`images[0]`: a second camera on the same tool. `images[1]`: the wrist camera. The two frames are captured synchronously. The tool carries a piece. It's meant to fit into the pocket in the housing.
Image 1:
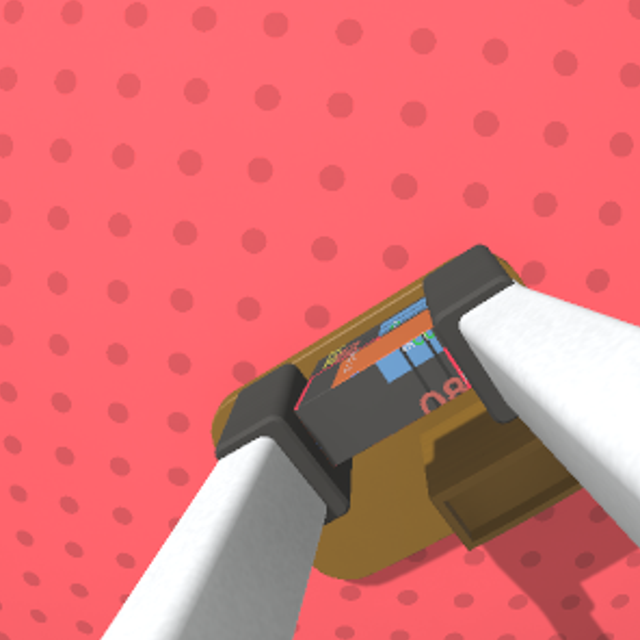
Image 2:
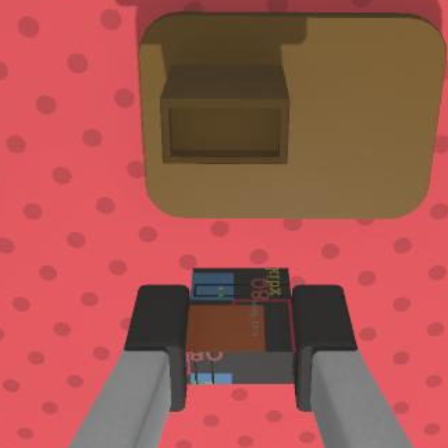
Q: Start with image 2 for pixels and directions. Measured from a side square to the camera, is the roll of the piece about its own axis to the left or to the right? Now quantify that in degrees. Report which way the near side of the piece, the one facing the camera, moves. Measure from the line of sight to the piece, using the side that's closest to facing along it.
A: 0°
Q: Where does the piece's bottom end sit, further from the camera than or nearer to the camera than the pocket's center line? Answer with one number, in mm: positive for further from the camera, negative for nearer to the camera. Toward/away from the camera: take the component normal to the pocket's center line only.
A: 33.6
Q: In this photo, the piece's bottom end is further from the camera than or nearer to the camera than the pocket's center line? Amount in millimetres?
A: Further, 33.6 mm
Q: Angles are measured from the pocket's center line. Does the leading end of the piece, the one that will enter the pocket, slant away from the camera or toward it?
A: toward
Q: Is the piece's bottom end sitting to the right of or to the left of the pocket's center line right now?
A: Right
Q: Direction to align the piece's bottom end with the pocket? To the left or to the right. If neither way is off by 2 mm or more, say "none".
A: Left
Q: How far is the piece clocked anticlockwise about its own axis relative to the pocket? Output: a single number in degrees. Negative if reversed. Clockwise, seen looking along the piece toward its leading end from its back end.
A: 0
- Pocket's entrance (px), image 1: (513, 492)
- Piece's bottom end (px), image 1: (390, 351)
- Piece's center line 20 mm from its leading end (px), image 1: (383, 394)
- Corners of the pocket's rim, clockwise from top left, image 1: (443, 502), (555, 438), (581, 481), (472, 542)
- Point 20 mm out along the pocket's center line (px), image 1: (538, 565)
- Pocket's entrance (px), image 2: (224, 132)
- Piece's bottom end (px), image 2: (240, 283)
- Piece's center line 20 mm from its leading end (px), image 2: (240, 359)
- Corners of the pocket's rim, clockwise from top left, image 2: (168, 107), (281, 108), (279, 157), (170, 156)
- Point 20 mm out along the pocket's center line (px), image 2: (222, 179)
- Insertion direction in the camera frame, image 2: [0.00, -0.38, 0.92]
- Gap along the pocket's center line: 1.8 mm
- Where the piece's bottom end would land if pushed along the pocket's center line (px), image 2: (240, 277)
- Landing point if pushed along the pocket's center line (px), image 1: (389, 346)
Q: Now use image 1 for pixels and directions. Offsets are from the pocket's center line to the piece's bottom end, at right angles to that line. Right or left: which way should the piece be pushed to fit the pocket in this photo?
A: It should be pushed to the right.
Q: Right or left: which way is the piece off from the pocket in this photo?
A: It's off to the left.
